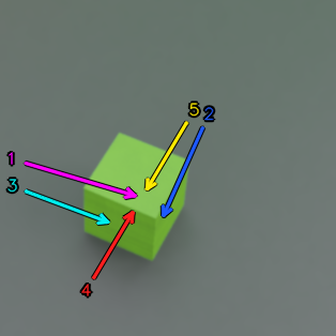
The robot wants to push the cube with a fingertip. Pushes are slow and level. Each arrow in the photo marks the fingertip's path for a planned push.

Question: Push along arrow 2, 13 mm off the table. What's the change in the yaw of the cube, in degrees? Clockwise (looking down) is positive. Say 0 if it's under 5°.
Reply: 41
